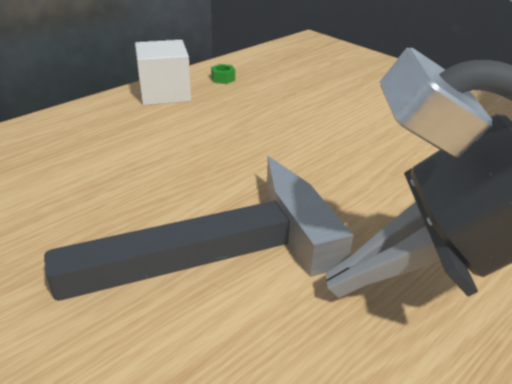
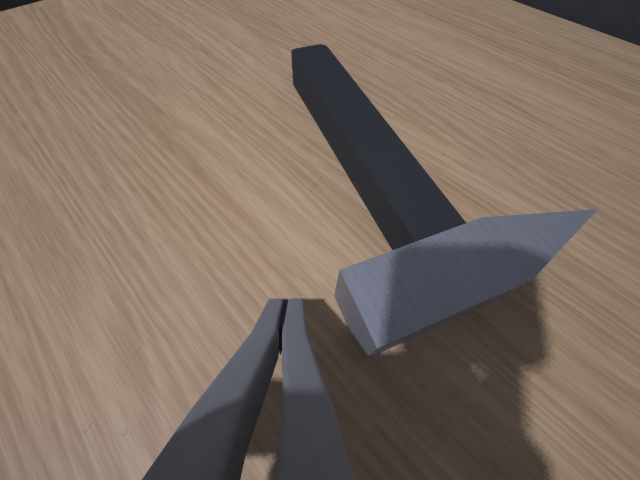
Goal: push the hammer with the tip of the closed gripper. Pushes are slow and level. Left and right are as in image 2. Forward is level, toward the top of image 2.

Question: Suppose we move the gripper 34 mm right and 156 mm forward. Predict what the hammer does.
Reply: It slides, and turns clockwise by about 15° (seen from above).

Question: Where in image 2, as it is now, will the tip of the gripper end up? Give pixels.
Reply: [353, 73]

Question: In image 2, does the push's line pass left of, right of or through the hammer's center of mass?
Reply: Left of it

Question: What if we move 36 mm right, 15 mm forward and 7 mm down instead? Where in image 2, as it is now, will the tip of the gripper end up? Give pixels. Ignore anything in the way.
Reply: [374, 281]

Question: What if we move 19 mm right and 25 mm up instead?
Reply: [344, 288]
